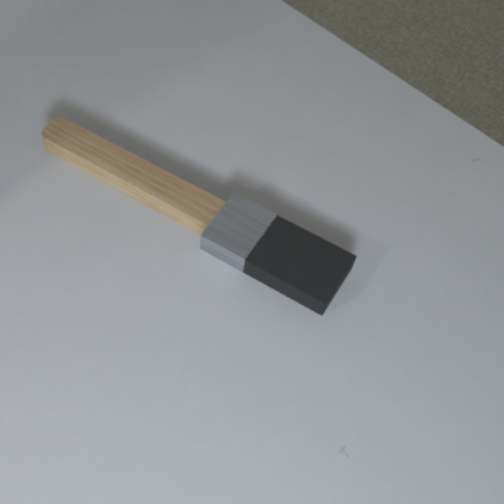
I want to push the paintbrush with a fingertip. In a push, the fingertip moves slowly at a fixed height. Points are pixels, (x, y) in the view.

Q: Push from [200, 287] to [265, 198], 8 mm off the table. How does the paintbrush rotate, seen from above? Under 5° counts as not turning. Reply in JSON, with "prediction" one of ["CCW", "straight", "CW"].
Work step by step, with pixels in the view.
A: In the view, it goes mostly up.
The center of mass is at [203, 213].
The push's line passes right of the center of mass.
Pushing up, right of the center of mass, turns it counterclockwise.
Answer: {"prediction": "CCW"}
